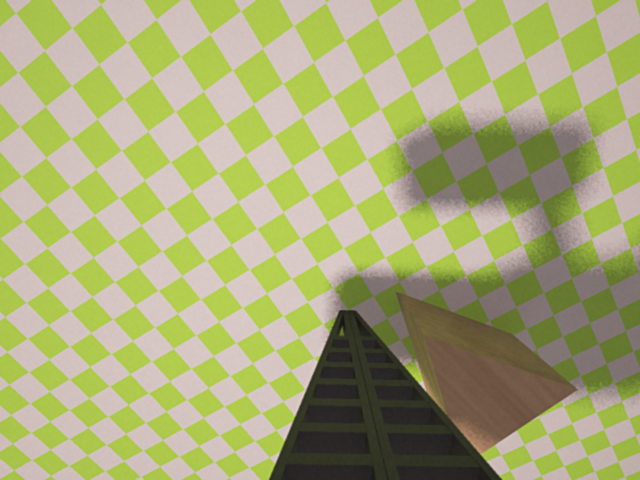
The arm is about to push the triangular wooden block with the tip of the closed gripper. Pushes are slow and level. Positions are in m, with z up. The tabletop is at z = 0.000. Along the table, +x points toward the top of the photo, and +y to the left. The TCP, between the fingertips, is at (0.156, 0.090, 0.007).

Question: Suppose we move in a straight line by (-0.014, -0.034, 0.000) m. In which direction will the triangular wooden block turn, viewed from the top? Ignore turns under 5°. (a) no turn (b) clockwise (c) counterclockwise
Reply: b
